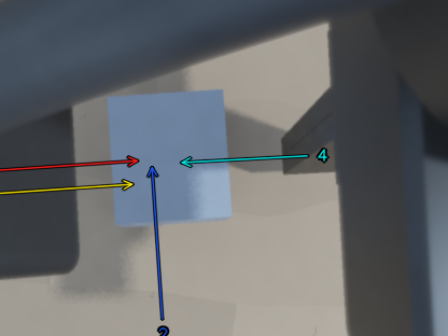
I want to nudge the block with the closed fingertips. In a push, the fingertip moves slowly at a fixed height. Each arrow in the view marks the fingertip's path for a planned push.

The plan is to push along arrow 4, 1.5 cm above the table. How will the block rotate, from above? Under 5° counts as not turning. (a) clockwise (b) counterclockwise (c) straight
c
